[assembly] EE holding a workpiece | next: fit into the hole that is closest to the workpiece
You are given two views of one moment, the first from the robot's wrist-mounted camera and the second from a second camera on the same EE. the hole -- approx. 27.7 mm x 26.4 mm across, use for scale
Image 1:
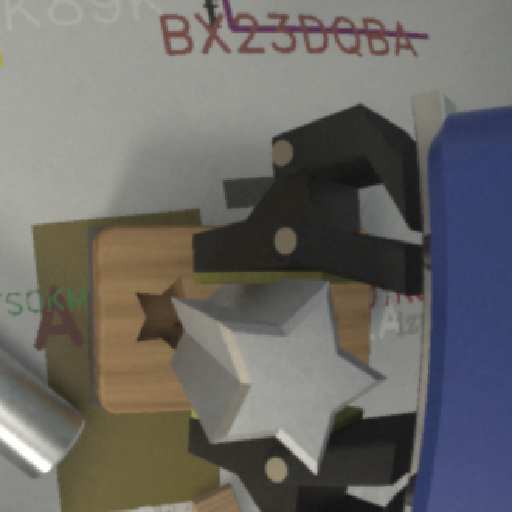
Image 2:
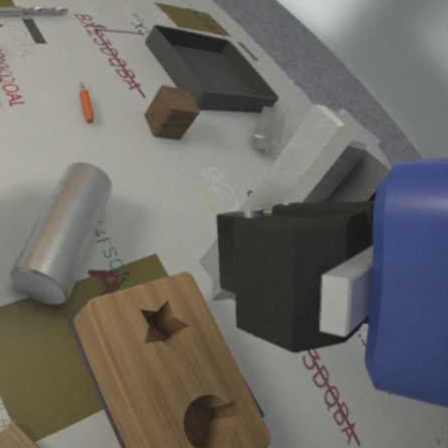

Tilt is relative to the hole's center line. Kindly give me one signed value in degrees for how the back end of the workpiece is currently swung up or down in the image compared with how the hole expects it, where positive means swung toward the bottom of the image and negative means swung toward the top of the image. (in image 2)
-8°

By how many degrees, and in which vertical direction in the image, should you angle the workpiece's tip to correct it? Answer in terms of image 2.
8° up
